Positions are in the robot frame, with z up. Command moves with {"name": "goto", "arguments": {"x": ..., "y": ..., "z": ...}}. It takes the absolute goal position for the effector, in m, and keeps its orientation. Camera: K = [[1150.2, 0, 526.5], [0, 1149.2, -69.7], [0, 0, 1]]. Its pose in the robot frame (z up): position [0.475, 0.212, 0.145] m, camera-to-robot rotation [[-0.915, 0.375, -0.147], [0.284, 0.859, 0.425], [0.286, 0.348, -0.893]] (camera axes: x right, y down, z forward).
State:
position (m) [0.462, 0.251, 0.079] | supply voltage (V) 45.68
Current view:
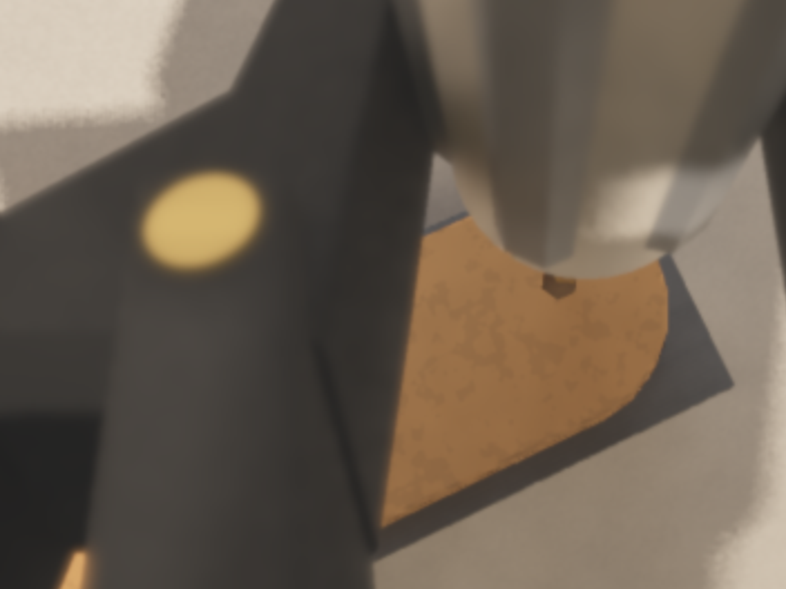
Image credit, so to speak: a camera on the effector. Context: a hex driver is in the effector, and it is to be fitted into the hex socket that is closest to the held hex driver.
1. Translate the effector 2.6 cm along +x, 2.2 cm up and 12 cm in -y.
{"name": "goto", "arguments": {"x": 0.488, "y": 0.131, "z": 0.101}}

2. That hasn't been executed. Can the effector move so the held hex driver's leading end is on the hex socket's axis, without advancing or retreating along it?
{"name": "goto", "arguments": {"x": 0.463, "y": 0.251, "z": 0.079}}

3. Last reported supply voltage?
45.68 V
